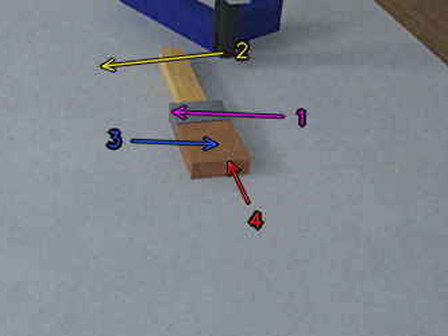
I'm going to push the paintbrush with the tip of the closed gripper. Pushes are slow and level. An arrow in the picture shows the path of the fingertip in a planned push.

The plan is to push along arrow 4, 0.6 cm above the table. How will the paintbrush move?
It slides along with almost no turn.
